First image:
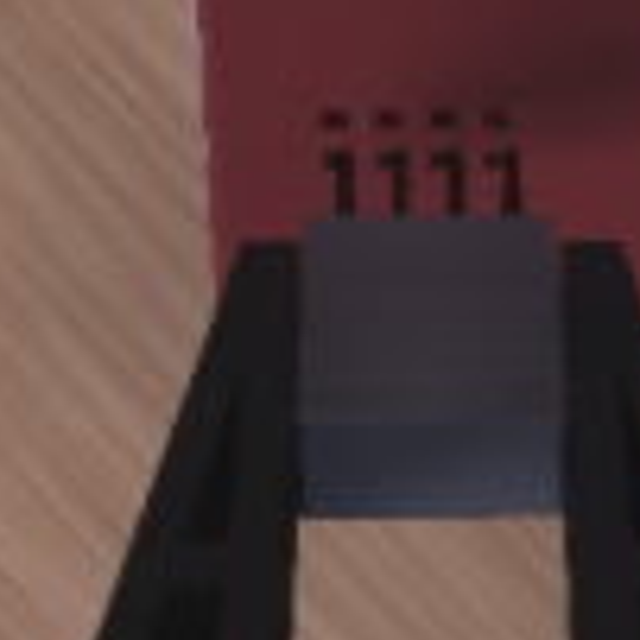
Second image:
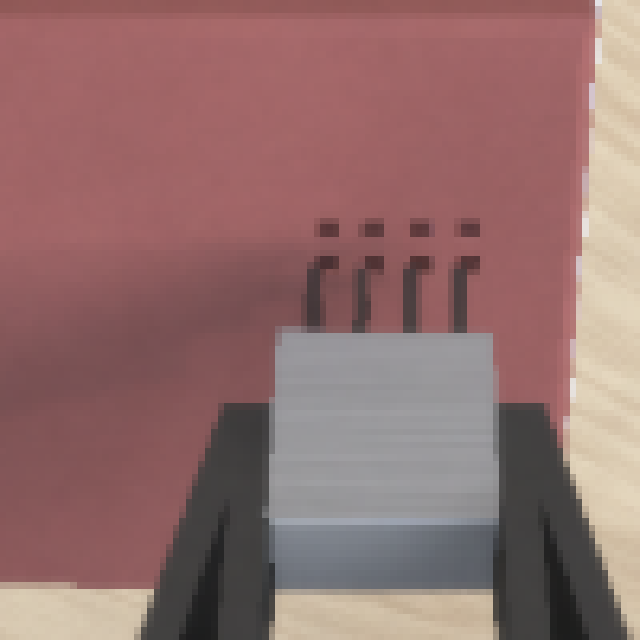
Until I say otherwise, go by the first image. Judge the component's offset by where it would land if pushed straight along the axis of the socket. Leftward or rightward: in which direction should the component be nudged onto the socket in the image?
Leftward
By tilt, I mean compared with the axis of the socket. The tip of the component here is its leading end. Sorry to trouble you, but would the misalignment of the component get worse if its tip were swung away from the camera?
Yes
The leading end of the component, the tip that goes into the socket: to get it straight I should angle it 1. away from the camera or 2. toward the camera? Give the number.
2
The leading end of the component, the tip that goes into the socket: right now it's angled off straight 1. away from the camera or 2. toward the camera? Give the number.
1
